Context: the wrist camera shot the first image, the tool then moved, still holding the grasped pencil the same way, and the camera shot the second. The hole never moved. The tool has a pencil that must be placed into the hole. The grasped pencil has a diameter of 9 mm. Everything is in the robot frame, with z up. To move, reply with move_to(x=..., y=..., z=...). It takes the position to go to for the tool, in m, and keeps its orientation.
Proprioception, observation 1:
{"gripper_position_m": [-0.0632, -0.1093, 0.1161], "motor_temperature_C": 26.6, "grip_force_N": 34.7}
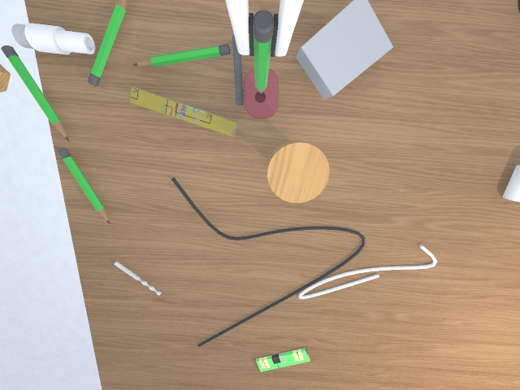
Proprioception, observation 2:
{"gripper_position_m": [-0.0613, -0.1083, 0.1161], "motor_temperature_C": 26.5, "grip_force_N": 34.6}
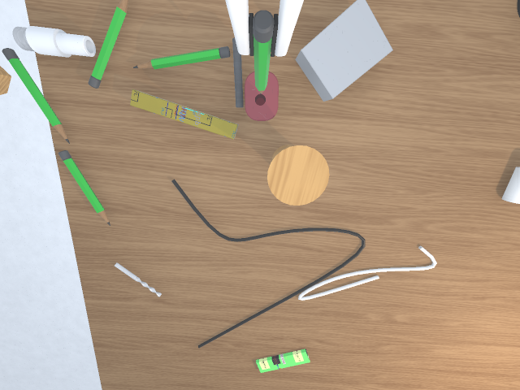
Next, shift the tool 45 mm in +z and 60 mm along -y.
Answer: move_to(x=-0.0613, y=-0.1683, z=0.1611)
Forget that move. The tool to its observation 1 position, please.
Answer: move_to(x=-0.0632, y=-0.1093, z=0.1161)
